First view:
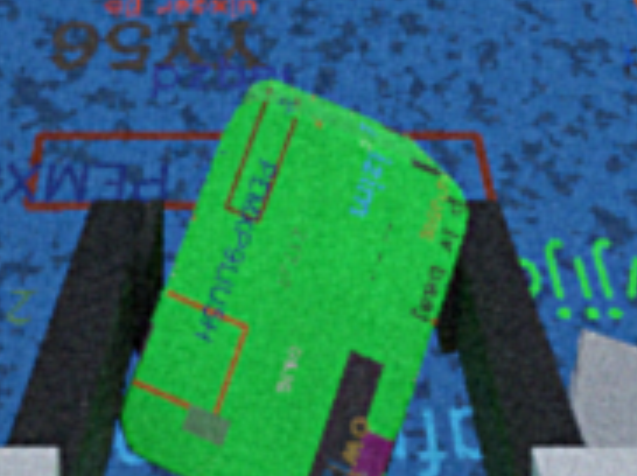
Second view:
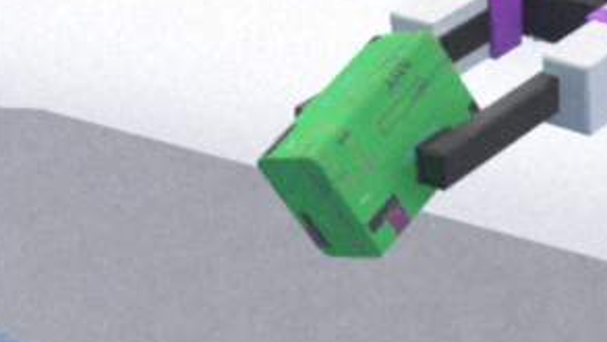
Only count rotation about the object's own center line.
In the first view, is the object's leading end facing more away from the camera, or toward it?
Away
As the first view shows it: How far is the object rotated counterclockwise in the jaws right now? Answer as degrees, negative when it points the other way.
-21
